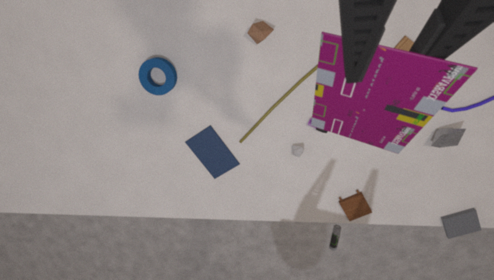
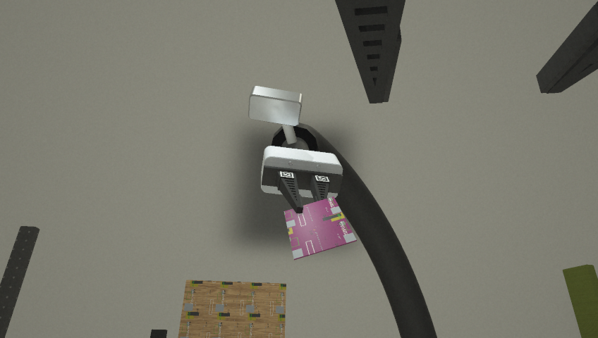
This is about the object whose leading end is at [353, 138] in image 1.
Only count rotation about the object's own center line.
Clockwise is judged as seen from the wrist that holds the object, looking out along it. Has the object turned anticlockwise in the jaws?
no
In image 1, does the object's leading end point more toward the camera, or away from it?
away
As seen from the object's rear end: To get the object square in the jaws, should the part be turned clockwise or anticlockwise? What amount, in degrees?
anticlockwise, 24°
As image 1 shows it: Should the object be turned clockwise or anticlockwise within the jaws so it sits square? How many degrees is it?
anticlockwise, 24°
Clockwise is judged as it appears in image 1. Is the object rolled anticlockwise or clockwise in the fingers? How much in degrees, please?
clockwise, 24°
